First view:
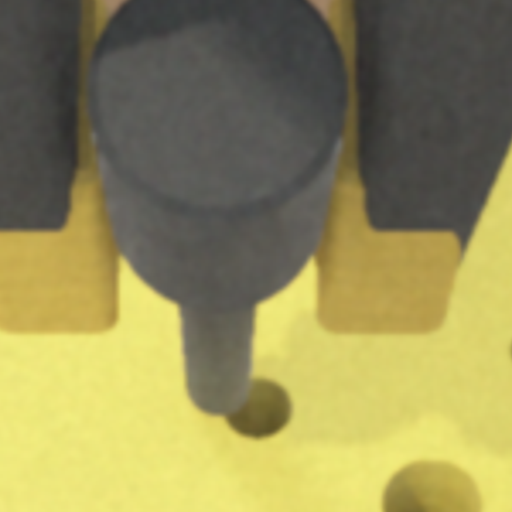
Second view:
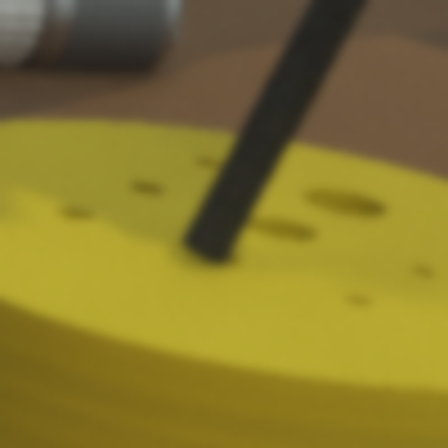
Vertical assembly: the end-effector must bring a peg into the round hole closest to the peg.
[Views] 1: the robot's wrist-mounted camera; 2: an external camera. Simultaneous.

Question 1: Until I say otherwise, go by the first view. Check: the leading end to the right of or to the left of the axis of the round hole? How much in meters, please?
left, 0.003 m
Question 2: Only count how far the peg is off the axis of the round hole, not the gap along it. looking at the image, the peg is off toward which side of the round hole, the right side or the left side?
the left side
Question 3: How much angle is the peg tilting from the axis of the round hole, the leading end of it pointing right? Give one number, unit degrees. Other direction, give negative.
-1
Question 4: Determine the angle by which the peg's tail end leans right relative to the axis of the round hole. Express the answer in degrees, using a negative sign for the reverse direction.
1
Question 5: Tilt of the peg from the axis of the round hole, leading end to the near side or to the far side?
far side
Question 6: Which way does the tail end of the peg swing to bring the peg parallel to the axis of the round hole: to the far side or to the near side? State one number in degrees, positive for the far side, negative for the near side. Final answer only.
20
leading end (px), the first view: (217, 383)
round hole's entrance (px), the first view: (257, 408)
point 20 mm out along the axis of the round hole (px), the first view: (249, 256)
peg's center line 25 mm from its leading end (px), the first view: (217, 307)
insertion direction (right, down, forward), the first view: [0.05, 0.36, 0.93]
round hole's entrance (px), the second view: (213, 256)
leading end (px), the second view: (202, 253)
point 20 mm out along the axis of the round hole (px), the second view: (246, 55)
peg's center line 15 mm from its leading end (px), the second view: (276, 116)
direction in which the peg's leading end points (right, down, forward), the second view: [-0.47, 0.88, 0.04]
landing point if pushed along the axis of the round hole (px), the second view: (200, 263)
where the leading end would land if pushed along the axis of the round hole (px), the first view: (218, 390)
